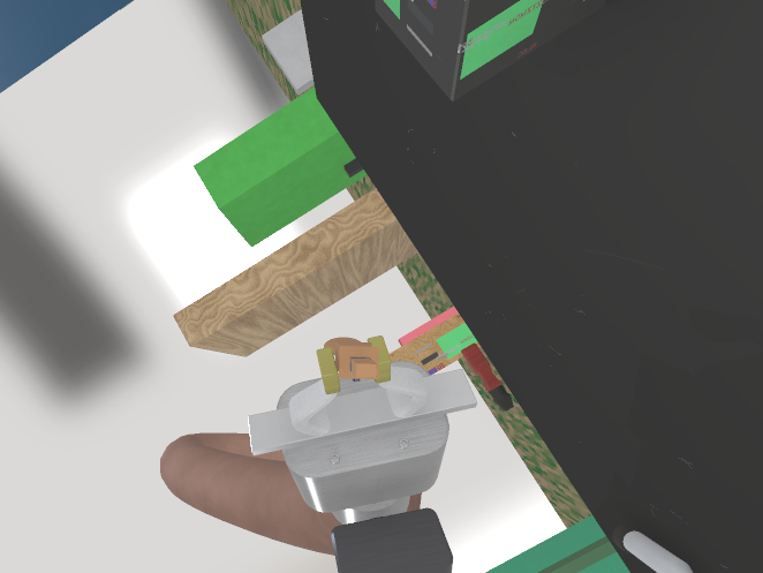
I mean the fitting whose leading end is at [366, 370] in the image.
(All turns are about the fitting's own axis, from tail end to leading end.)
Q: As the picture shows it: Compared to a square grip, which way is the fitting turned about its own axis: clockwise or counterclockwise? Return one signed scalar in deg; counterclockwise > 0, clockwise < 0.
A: -14
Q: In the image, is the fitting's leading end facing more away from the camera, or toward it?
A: toward
